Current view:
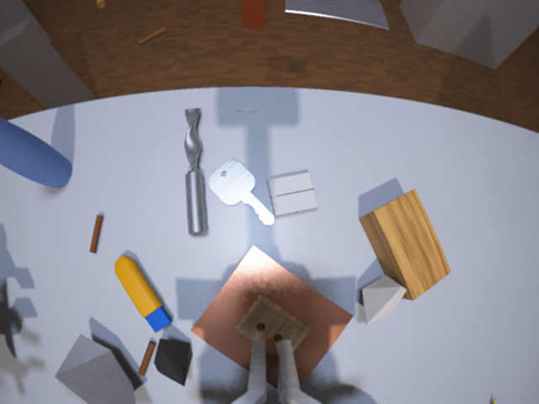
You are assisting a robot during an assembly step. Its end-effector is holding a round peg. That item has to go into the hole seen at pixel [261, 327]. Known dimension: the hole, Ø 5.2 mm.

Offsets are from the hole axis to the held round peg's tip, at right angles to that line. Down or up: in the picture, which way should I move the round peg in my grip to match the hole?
up
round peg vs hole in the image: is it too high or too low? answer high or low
low
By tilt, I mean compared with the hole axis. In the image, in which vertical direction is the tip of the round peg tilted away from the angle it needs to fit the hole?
Down
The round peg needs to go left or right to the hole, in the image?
Left
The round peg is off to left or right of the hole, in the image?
Right
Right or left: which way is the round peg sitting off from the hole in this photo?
right
